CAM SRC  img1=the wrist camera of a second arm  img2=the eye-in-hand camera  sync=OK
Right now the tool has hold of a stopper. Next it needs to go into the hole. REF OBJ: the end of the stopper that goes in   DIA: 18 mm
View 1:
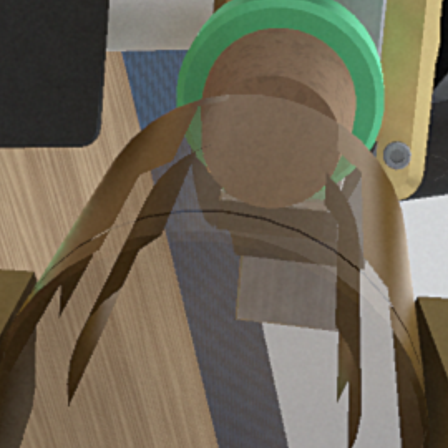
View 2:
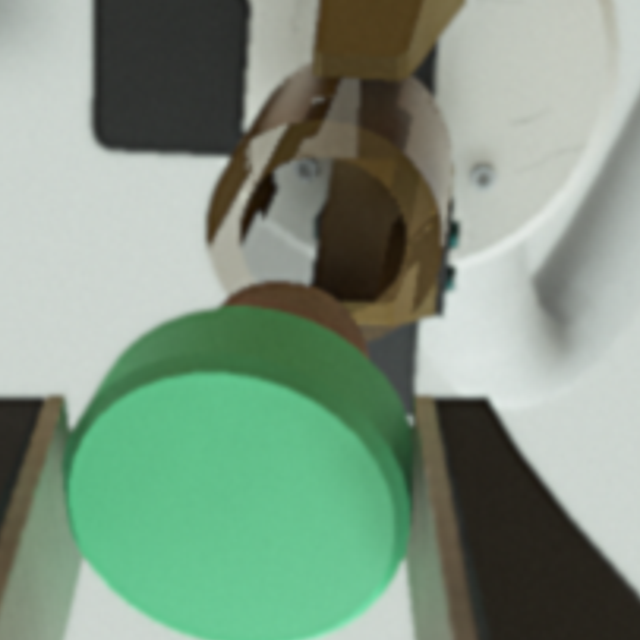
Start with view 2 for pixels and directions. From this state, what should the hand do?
It's lined up and straight, so guide it straight in.
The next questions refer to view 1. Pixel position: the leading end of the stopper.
(270, 142)
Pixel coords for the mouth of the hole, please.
(247, 246)
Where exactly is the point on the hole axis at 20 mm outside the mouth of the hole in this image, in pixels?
(265, 165)
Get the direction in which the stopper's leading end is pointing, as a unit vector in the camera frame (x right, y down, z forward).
[-0.08, 0.28, -0.96]
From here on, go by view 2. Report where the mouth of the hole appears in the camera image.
(322, 240)
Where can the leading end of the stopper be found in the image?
(284, 358)
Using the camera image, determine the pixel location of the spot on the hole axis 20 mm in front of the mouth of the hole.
(295, 319)
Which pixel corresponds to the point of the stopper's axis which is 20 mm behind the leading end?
(242, 482)
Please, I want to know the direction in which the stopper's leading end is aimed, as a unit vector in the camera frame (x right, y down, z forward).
[0.15, -0.51, 0.85]
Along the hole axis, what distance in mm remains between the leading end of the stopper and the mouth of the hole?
28.0 mm
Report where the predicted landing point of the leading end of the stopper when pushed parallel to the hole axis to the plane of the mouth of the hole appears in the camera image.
(324, 240)
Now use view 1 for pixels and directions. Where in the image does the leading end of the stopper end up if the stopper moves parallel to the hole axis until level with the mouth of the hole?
(247, 248)
